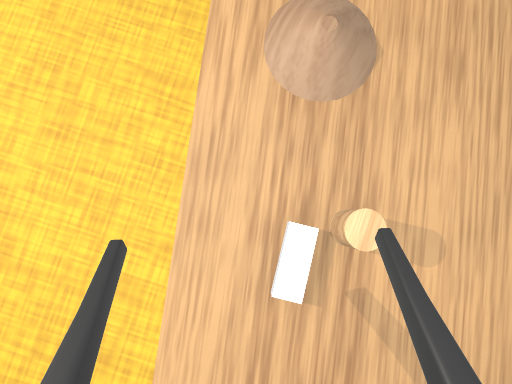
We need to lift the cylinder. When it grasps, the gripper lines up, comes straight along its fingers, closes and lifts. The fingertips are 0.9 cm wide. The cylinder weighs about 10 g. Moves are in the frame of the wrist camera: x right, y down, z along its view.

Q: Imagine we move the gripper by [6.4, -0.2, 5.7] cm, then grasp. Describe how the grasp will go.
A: It's held firmly, and lifts cleanly.

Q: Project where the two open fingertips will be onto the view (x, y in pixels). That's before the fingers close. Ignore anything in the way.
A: [272, 224] and [447, 217]

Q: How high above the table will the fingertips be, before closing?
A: 3.1 cm

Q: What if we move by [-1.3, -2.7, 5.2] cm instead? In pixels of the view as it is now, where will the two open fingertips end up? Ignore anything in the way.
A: [138, 182] and [319, 175]

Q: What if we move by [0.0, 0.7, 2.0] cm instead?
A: [142, 252] and [360, 243]

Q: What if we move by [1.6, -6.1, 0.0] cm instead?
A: [162, 97] and [413, 89]

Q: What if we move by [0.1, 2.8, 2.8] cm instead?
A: [149, 290] and [357, 280]

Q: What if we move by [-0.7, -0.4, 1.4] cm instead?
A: [122, 231] and [349, 221]

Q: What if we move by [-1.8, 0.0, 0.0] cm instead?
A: [81, 244] and [334, 233]

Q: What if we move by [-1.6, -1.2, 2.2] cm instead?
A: [111, 212] and [327, 203]
